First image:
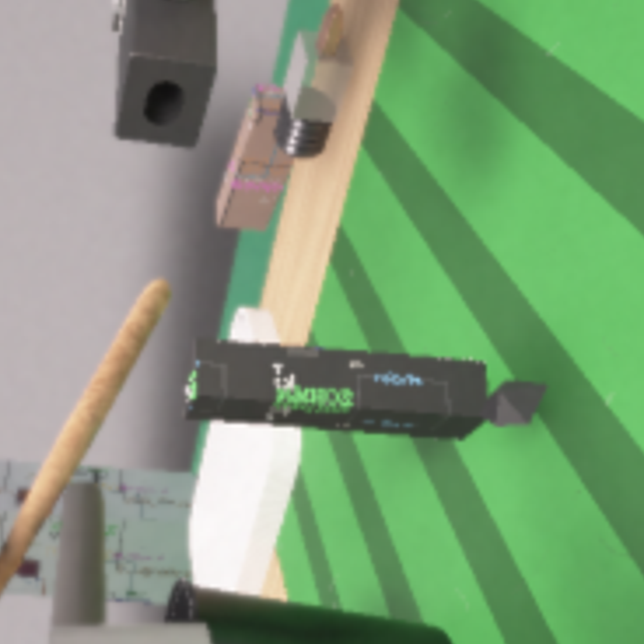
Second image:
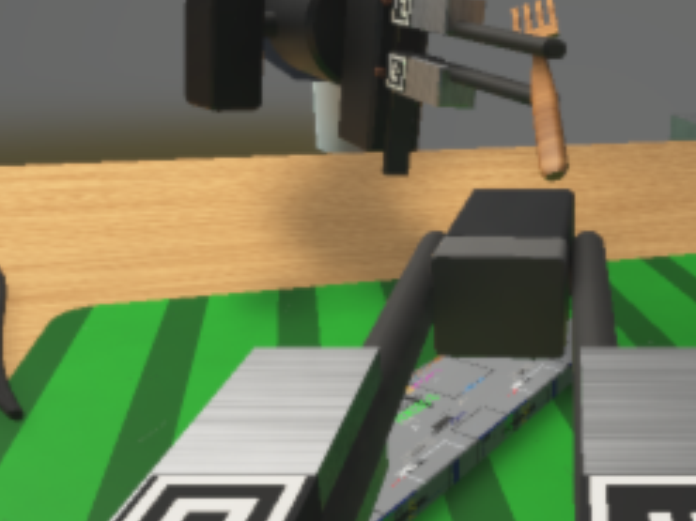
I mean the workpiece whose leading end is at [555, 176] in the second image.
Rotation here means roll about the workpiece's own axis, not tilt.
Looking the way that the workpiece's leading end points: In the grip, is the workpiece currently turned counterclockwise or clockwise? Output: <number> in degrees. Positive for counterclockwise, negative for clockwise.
-27
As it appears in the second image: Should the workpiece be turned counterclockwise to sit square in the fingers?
no
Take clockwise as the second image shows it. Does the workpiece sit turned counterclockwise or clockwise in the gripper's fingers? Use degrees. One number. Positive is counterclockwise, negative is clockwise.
27
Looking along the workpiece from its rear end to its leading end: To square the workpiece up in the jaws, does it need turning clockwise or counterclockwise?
counterclockwise
